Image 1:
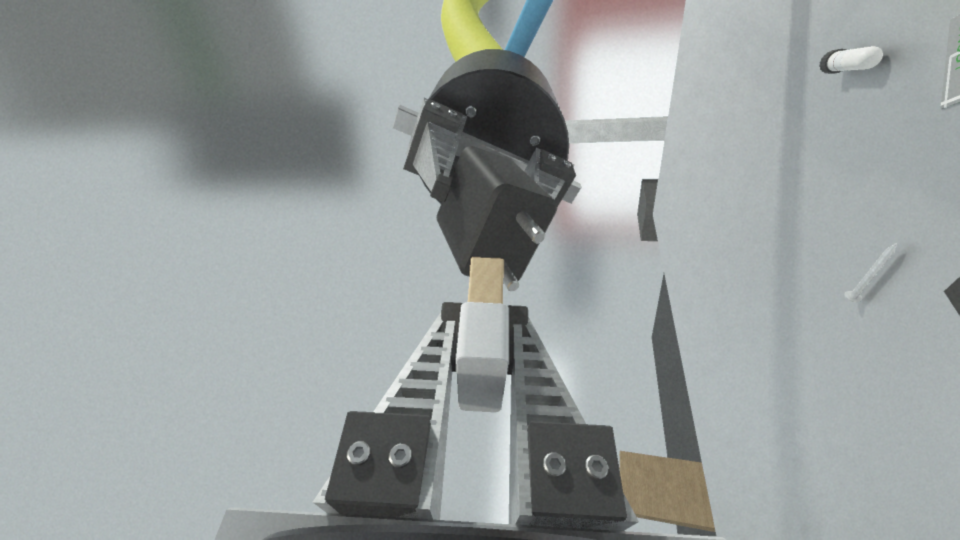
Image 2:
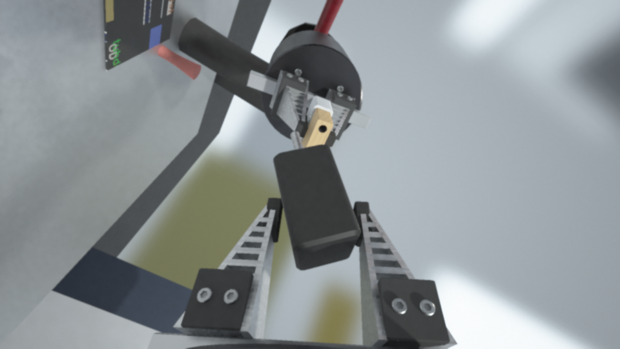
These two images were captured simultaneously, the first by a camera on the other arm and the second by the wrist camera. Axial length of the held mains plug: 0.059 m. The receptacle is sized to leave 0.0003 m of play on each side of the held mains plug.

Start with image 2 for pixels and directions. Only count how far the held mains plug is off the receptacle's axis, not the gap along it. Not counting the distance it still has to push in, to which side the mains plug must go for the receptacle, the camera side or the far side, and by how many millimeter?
To the far side, 5.2 mm.
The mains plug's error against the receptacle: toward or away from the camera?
Toward
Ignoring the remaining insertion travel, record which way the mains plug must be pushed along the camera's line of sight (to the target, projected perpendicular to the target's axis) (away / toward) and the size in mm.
Away, 5.2 mm
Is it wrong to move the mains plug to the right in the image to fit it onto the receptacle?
No
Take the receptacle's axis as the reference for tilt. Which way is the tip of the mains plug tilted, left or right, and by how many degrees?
Left, 12 degrees
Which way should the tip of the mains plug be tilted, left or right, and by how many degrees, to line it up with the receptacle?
Right, 12 degrees
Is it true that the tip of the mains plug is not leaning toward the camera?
No
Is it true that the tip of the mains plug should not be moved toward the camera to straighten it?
Yes
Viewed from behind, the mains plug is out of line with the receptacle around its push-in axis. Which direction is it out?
Counterclockwise
